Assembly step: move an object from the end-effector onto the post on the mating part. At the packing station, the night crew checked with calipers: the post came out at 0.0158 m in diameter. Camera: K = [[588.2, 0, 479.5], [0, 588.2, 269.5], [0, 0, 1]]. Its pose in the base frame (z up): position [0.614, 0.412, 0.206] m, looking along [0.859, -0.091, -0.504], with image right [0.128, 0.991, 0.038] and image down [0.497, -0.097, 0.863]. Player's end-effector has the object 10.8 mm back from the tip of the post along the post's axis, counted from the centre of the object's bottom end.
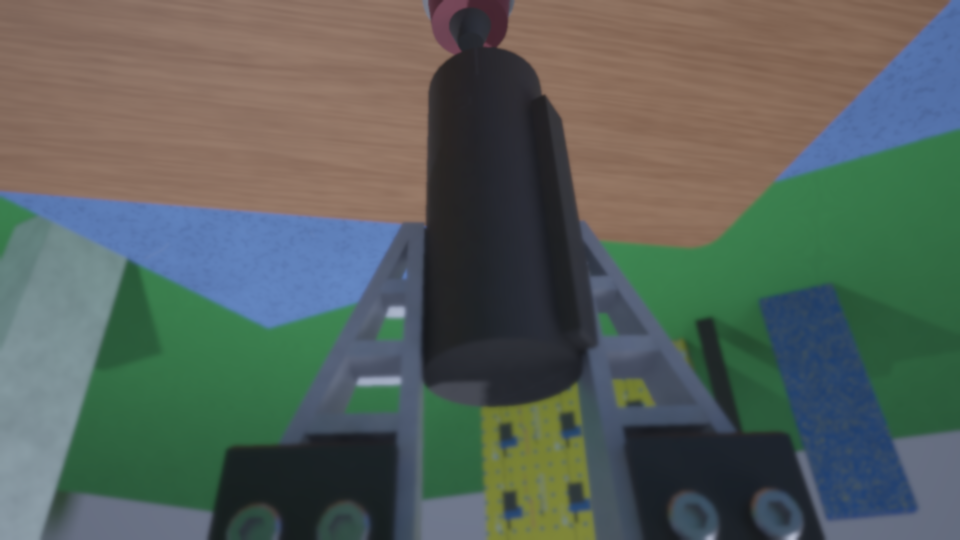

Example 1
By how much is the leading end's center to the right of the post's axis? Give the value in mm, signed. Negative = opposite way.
2.0

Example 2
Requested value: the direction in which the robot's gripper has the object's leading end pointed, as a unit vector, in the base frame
[0.08, -0.01, -1.00]

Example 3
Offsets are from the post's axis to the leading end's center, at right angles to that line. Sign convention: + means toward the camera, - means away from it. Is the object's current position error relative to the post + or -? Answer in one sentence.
The error is -.

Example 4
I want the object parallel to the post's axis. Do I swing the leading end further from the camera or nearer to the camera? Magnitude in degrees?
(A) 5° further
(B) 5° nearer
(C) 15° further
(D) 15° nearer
B

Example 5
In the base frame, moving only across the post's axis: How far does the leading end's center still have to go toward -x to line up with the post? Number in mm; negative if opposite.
2.6

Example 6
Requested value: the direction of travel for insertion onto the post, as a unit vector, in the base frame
[0.00, 0.00, -1.00]

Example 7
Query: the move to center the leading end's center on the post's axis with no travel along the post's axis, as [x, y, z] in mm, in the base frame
[-2.6, -1.8, 0.0]

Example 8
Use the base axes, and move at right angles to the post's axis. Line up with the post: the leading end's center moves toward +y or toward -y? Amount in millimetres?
-y, 1.8 mm
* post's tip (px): (470, 43)
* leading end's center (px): (484, 95)
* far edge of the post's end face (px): (471, 54)
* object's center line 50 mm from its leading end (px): (500, 349)
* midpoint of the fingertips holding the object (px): (493, 230)
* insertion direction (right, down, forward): [-0.04, -0.86, 0.50]
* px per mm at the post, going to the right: 5.5
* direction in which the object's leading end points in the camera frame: [-0.04, -0.82, 0.57]
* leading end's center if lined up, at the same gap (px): (472, 85)
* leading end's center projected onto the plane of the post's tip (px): (482, 53)
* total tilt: 5°
